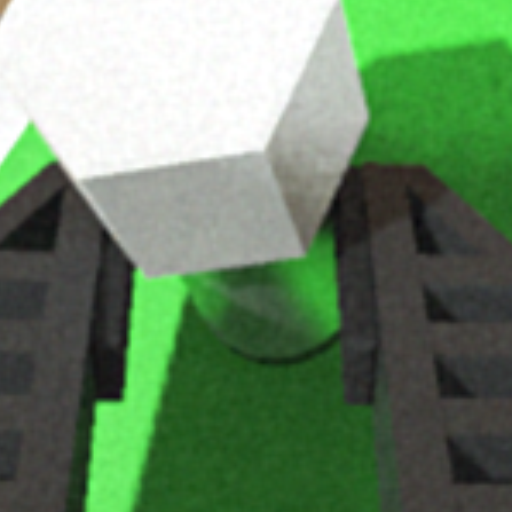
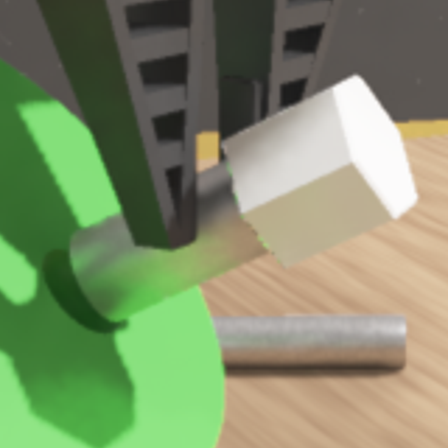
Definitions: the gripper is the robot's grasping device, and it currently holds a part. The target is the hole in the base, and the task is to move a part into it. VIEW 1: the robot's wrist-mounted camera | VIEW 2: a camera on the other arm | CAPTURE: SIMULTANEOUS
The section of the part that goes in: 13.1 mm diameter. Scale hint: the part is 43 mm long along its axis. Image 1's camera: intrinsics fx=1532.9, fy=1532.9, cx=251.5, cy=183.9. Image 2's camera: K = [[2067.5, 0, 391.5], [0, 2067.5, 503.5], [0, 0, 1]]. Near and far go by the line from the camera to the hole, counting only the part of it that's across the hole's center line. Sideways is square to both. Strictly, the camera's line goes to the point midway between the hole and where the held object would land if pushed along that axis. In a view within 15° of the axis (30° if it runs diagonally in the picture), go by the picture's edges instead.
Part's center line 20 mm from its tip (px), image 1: (231, 181)
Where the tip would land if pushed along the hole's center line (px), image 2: (82, 290)
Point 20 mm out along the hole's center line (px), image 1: (264, 251)
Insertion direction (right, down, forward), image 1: [0.07, 0.18, 0.98]
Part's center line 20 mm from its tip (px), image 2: (225, 216)
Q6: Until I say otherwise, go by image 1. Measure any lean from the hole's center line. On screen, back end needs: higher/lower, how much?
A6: Lower, 13°
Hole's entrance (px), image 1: (279, 284)
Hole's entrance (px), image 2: (82, 291)
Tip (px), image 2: (99, 275)
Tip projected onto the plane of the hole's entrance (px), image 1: (278, 285)
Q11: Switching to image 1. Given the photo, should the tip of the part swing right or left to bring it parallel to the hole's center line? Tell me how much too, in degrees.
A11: 6° left
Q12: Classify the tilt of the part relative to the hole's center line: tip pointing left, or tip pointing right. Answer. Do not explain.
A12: Right
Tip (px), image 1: (276, 280)
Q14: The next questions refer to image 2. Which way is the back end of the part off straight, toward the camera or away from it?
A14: Away from the camera, by 3°.
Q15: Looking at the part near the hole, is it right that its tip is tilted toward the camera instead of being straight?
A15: Yes
